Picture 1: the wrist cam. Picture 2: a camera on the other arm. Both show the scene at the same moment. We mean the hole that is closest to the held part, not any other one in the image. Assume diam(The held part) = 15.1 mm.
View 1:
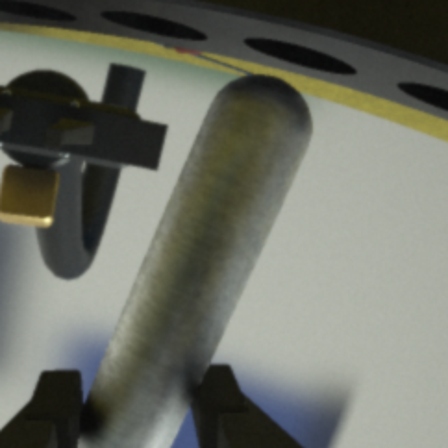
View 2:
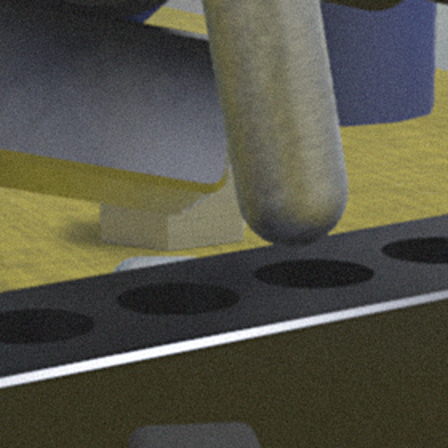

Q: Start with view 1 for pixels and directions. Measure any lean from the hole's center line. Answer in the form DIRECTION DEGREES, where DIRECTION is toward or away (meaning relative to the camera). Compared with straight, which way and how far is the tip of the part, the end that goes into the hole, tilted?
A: away 6

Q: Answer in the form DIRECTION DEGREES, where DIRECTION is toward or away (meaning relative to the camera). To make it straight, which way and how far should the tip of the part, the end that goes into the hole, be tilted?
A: toward 6

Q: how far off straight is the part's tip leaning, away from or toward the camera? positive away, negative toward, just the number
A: +6°

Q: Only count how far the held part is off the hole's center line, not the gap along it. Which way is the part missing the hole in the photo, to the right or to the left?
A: It's missing it to the left.

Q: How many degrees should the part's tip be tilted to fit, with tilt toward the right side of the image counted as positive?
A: -8°
